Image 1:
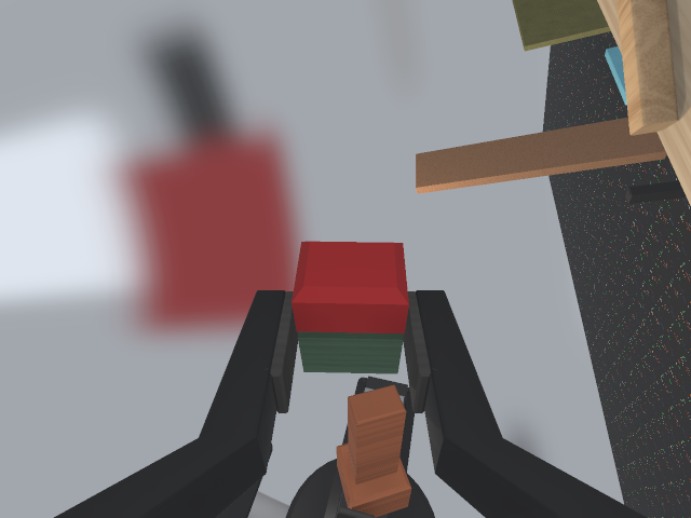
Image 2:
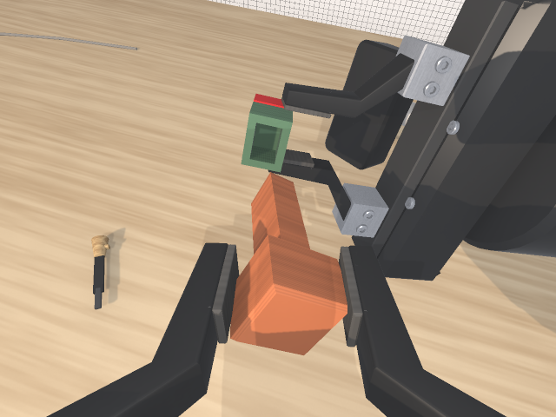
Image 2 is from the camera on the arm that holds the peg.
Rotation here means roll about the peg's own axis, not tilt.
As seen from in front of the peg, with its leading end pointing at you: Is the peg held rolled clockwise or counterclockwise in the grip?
counterclockwise
